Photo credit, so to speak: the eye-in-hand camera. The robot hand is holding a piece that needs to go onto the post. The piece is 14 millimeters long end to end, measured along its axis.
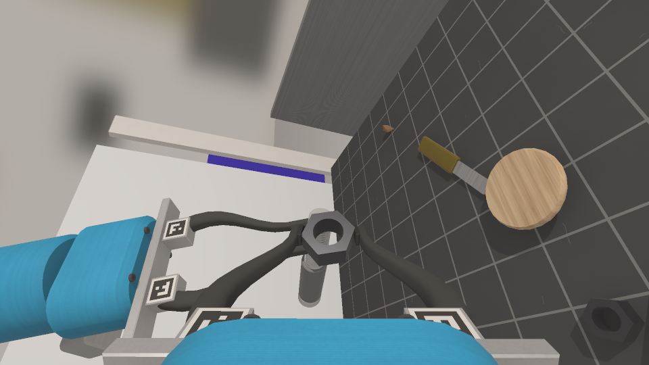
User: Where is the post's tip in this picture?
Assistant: (321, 216)
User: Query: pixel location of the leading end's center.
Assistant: (328, 243)
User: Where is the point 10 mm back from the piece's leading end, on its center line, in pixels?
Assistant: (328, 234)
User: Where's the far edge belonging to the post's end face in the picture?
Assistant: (322, 208)
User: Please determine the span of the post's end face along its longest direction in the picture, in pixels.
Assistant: 23 px
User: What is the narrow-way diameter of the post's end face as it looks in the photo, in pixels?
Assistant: 18 px
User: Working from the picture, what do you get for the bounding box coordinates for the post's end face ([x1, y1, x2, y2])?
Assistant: [309, 208, 332, 226]
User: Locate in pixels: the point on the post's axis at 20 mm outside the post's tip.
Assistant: (324, 195)
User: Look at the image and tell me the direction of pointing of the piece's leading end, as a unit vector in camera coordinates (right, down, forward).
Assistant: [0.03, 0.65, 0.76]
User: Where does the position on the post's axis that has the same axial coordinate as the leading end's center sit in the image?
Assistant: (321, 214)
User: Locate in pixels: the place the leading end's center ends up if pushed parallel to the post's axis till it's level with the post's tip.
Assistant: (328, 246)
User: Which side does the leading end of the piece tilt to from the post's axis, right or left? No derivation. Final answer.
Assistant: Right
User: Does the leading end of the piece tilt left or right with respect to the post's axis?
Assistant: Right
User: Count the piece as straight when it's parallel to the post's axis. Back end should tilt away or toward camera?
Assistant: away
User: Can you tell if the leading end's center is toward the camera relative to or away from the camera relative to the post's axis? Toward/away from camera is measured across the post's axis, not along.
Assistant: Toward
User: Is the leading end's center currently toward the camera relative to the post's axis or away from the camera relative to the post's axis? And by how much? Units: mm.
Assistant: Toward, 20.6 mm
